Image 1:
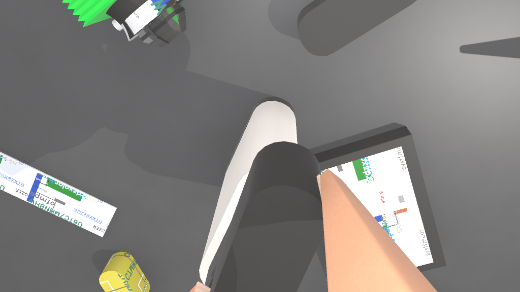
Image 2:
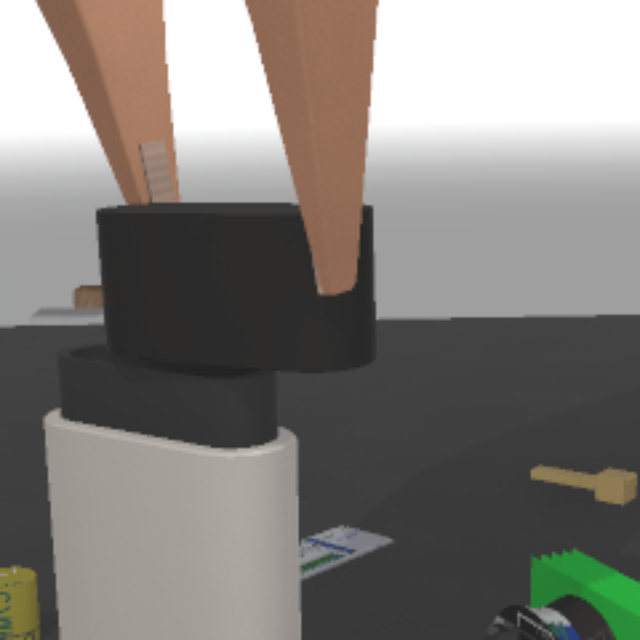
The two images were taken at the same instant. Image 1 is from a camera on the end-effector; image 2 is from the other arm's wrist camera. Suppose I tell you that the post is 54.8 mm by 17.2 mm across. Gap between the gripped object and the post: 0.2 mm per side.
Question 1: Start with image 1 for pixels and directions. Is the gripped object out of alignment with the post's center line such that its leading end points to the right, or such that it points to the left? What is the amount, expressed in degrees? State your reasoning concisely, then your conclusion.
Leading end at (266, 220)
20 mm back along its center line: (262, 257)
If it were straight, that would be at (263, 255)
The difference has a component of 0.5 px to the left
At about 3.39 px/mm, that's 0.5 / 3.39 = 0.1 mm
Its rear end leans asin(0.1 / 20) = 0° that way
Final answer: 0°
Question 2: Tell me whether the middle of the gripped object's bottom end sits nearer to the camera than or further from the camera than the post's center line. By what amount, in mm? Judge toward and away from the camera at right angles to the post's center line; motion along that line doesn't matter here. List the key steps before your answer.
Image 1: leading end at (266, 220), post at (244, 259)
Image 2: leading end at (237, 355), post at (162, 360)
Let g be the gap along the axis, d the offset away from image 1's camera, and s the offset to the right in image 1
s ≈ 5.9 mm
In image 1 it looks -13.6 mm out along the axis: 0.59 g + 0.8 d - 0.02 s = -13.6
In image 2 it looks 0.4 mm out along the axis: 0.98 g + 0.08 d - 0.18 s = 0.4
Solving: g = 3.1 mm, d = -19.1 mm
Final answer: 19.1 mm nearer
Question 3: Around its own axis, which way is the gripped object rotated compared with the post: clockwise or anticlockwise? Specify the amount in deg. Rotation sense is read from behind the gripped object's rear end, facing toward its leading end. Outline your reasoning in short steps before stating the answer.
Across its leading end, its midline runs from (235, 210) to (296, 229)
Matched to the post, that would run from (236, 208) to (295, 232)
So it's rolled about 5° anticlockwise
Final answer: 5° anticlockwise
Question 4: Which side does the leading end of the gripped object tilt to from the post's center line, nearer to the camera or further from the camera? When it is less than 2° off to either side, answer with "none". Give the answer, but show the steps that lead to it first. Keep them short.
Leading end at (266, 220)
20 mm back along its center line: (262, 257)
If it were straight, that would be at (263, 255)
The difference has a component of 1.3 px further from the camera
At about 2.82 px/mm, that's 1.3 / 2.82 = 0.5 mm
Its rear end leans asin(0.5 / 20) = 1° that way, so its leading end points nearer to the camera
Final answer: none
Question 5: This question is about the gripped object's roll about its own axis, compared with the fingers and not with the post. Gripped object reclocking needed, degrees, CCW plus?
-23°
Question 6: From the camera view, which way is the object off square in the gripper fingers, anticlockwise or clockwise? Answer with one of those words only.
anticlockwise
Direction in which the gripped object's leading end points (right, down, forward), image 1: [0.06, -0.40, 0.92]
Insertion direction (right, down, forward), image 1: [0.05, -0.38, 0.92]
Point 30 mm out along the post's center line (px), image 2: (155, 214)
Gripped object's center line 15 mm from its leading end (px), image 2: (233, 279)
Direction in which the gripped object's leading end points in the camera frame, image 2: [0.04, 0.97, 0.26]
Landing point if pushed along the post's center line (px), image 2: (237, 370)
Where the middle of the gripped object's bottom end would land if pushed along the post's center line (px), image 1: (266, 215)
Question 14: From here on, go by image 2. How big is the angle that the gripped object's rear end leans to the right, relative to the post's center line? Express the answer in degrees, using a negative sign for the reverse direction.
-1
